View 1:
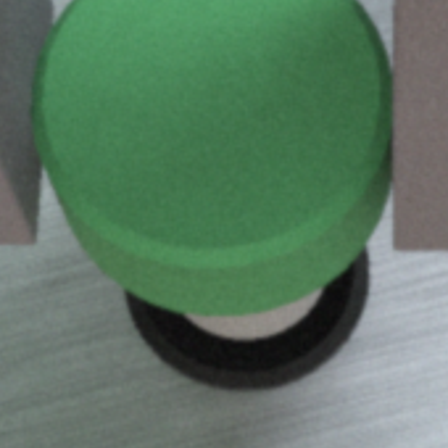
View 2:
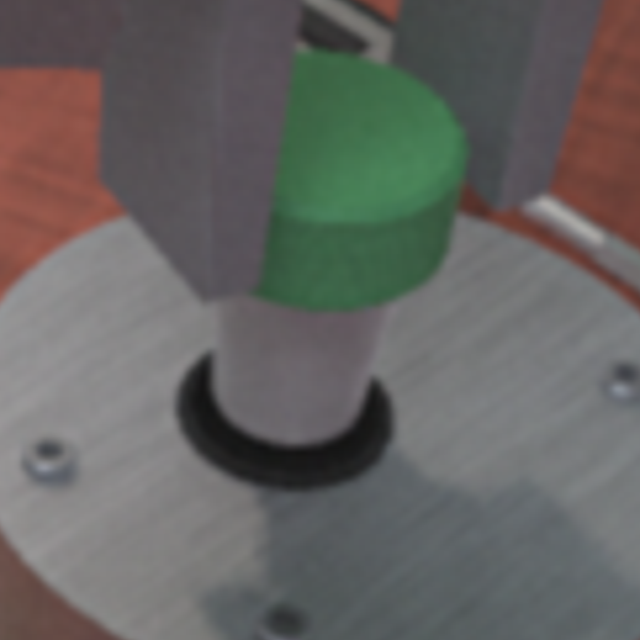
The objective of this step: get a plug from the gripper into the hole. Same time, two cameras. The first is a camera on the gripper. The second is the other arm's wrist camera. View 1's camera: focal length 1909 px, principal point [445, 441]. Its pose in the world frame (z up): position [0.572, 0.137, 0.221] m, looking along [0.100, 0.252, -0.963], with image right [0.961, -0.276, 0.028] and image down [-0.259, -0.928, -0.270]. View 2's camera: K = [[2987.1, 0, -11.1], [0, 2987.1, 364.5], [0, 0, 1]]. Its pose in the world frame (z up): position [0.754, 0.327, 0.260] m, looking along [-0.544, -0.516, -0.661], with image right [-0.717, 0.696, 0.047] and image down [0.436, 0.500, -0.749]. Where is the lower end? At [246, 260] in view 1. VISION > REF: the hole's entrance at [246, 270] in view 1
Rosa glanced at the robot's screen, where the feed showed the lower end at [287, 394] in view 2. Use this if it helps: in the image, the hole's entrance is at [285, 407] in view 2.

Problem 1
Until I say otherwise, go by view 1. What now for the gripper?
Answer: It's lined up and straight, so guide it straight in.
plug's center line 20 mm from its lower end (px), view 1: [226, 165]
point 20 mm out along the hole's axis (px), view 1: [227, 177]
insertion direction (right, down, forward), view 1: [-0.03, 0.27, 0.96]
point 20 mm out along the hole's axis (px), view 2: [309, 249]
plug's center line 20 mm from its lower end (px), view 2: [311, 235]
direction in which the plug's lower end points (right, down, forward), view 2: [-0.05, 0.75, 0.66]
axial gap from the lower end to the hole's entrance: 2 mm
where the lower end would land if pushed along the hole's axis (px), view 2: [285, 408]
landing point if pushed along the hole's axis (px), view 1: [247, 268]
